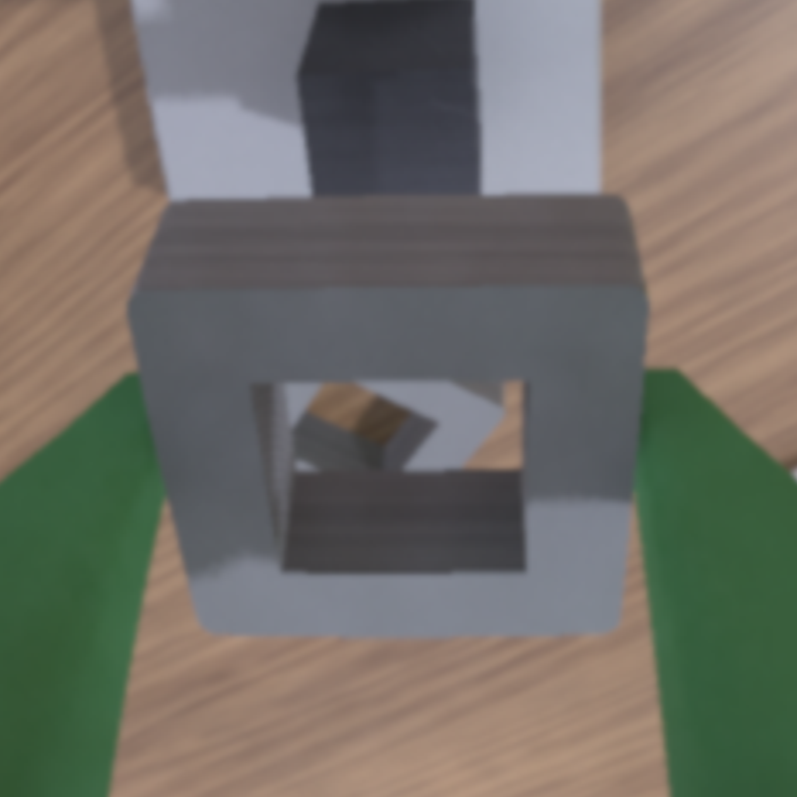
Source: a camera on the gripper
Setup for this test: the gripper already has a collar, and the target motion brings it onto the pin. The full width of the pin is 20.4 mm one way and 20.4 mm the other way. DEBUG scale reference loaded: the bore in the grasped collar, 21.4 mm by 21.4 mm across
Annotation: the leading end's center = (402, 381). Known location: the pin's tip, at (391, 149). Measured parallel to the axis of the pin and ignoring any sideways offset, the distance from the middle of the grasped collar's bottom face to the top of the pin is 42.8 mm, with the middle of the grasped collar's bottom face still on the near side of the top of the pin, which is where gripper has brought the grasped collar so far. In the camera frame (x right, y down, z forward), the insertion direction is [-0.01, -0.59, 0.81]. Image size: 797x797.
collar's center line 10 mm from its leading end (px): (397, 456)
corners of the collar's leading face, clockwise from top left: (158, 198), (631, 191), (607, 530), (221, 532)
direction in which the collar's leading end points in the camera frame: [-0.02, -0.57, 0.82]
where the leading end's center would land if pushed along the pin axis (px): (422, 148)
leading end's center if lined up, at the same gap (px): (362, 382)
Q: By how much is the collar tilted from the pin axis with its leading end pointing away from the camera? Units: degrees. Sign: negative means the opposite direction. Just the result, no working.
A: 1
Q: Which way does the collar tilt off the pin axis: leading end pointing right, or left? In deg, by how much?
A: 0 degrees
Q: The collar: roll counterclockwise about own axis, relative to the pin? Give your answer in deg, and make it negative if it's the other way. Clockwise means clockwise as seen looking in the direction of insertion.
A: -2
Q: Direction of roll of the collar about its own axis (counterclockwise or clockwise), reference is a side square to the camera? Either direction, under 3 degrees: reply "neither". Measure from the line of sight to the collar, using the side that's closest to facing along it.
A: counterclockwise
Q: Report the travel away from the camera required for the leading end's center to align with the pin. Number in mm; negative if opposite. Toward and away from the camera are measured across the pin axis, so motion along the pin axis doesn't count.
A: 0.6
